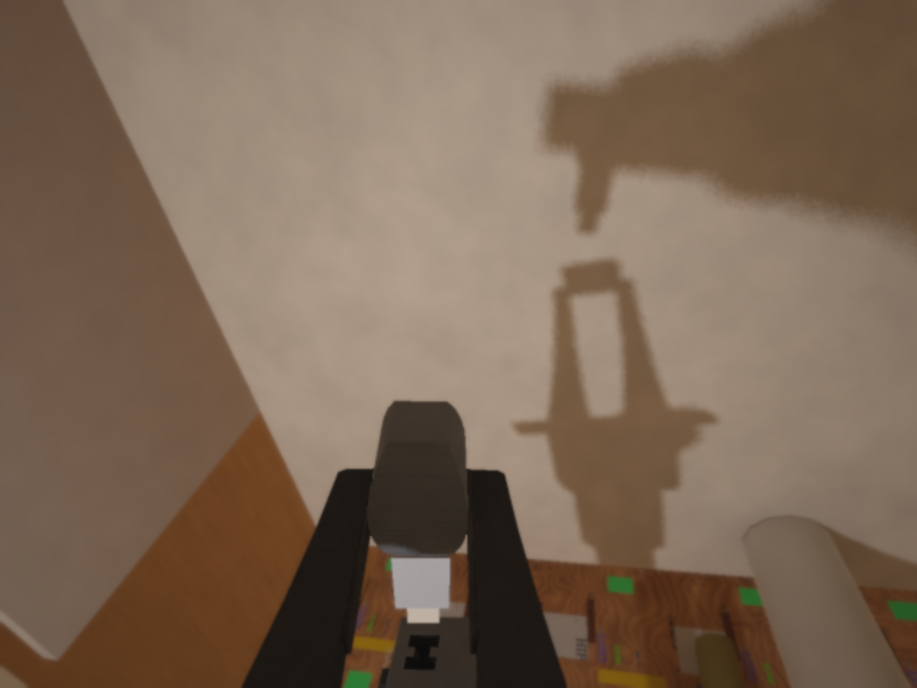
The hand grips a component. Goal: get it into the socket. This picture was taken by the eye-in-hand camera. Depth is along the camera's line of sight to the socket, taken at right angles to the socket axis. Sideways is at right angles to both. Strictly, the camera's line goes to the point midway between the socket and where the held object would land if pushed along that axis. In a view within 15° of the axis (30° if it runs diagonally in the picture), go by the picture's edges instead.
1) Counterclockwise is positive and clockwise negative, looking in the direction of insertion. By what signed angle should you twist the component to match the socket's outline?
-8°

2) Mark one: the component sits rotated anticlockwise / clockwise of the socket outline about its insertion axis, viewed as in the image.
anticlockwise

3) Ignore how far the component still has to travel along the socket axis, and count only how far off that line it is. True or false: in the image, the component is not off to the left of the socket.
True

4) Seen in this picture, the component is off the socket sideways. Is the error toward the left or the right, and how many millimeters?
Toward the right, 5.4 mm

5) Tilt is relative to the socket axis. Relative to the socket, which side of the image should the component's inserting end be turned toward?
Right

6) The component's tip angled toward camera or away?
away

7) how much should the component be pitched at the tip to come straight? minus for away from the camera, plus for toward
+9°
